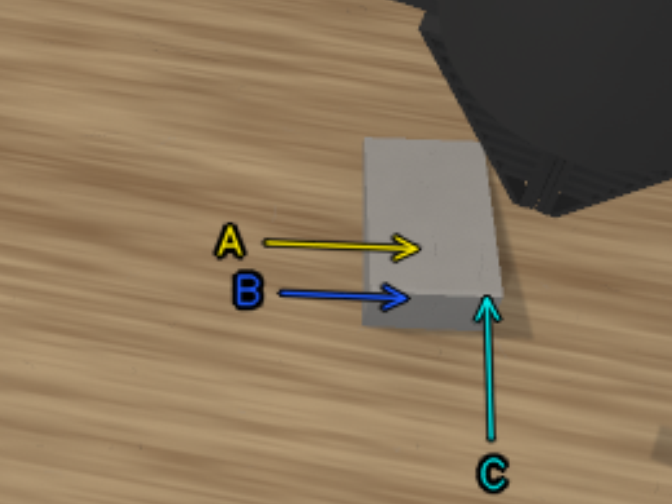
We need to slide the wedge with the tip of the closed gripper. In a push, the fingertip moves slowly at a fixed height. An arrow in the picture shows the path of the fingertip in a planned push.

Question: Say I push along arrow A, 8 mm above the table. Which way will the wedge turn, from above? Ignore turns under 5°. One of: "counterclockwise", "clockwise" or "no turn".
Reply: no turn
